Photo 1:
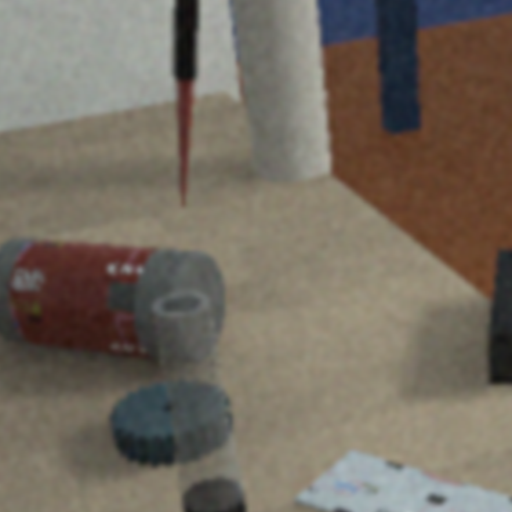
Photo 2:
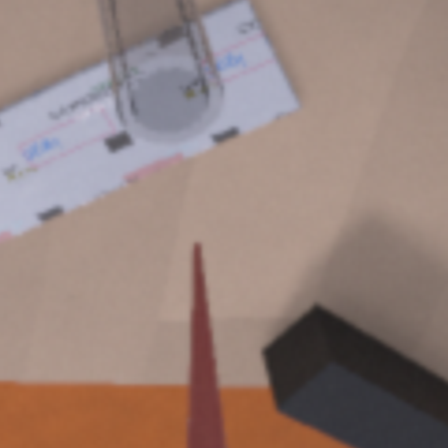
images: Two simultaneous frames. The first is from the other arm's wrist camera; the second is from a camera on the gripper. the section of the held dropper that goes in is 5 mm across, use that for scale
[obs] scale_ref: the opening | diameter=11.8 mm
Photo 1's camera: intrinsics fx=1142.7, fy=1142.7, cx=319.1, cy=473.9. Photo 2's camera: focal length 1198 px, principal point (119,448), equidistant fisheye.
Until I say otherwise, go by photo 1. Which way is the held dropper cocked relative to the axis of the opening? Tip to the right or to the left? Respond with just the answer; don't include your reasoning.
Left
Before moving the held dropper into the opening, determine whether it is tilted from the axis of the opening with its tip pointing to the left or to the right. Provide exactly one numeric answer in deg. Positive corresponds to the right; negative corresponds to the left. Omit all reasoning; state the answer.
-9
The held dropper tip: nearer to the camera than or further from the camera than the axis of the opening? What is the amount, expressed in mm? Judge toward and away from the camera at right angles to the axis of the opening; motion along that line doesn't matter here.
2 mm further
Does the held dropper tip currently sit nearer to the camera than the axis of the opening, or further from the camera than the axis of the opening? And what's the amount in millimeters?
2 mm further
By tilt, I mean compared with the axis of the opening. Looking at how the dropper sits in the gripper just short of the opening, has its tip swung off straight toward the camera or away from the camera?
Its tip has swung 3° away from the camera.
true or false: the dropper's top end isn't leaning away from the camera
true
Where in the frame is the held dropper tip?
(183,207)
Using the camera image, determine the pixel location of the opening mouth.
(181,303)
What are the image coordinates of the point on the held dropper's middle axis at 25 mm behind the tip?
(184,113)
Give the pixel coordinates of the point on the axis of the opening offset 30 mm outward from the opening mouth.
(164,199)
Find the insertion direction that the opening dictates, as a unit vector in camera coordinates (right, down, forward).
[0.08, 0.84, 0.54]
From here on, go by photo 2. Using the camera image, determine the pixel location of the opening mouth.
(170,100)
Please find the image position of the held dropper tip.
(197,245)
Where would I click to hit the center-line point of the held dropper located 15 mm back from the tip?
(201,335)
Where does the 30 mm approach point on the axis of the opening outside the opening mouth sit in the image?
(202,233)
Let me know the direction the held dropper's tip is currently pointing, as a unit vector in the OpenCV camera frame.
[0.00, -0.86, 0.51]
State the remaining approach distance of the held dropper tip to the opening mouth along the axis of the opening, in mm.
27 mm
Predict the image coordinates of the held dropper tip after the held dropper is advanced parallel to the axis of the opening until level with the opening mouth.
(169,127)
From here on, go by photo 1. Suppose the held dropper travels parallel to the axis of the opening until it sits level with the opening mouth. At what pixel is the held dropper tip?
(197,299)
